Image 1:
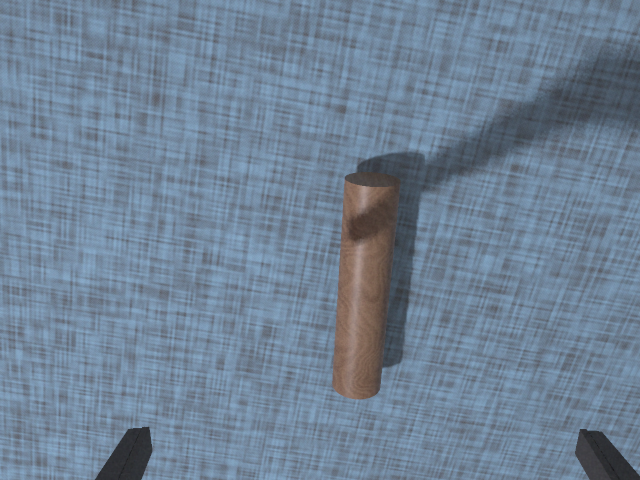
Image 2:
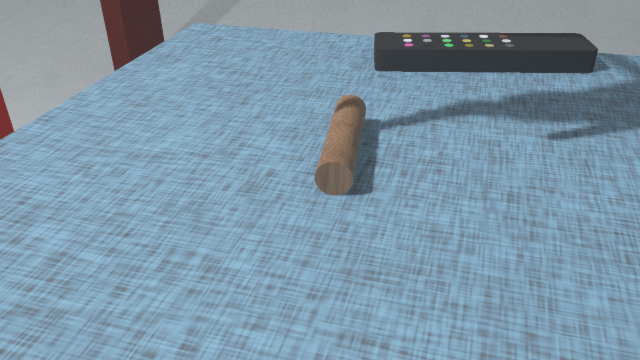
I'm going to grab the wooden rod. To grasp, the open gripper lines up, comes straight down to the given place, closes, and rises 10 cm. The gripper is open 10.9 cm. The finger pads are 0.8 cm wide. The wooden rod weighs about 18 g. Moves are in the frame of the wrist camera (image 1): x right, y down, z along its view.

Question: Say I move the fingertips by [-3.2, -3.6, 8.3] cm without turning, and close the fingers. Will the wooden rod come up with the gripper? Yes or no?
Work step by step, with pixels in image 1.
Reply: Open fingertips: [133, 276] and [402, 277]
Their height above the table: 0.3 cm
Way in: clear.
The fingers overlap it by 1.7 cm from their tips.
Width at the pads: 2.0 cm
Once gripped, the pads press on it head-on.
Weight: about 18 g
Center of mass: [363, 289], 0.2 cm horizontally from the middle of where it's gripped
The pads can hold that.
Answer: Yes

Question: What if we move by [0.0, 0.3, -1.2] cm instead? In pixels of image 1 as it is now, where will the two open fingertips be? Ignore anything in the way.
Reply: [136, 468] and [599, 471]
